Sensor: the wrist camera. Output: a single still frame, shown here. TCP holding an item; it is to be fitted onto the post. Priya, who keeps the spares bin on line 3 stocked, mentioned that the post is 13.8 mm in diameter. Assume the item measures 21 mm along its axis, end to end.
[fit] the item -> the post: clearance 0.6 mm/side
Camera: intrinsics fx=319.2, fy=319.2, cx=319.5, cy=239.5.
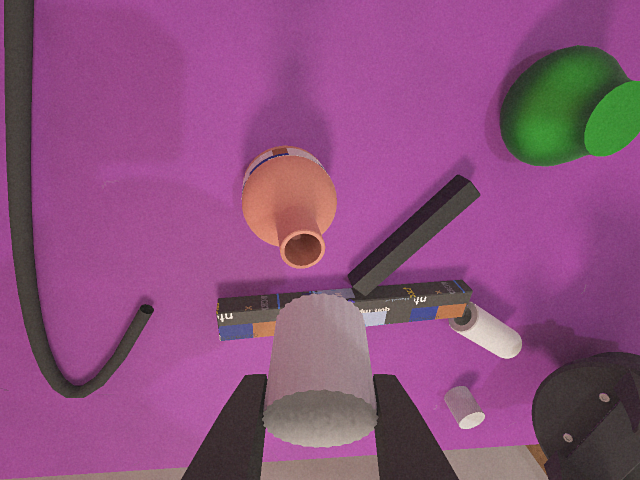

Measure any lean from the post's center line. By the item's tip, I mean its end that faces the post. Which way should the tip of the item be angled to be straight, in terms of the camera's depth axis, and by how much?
Away from the camera, 3°
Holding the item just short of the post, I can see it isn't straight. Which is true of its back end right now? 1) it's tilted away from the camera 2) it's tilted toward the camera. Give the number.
1
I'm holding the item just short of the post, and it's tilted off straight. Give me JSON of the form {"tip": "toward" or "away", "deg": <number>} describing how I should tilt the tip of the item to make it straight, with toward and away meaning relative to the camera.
{"tip": "away", "deg": 3}
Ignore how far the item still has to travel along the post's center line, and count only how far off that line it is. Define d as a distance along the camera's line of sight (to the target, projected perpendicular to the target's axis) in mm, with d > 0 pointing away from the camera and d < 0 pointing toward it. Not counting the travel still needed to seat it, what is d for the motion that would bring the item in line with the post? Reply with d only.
-3.1
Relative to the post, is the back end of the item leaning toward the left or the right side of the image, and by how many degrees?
Toward the left side, 12 degrees
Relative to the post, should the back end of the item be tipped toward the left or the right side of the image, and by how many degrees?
Toward the right side, 12 degrees
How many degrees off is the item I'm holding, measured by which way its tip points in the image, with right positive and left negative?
12°
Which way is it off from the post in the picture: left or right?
Left
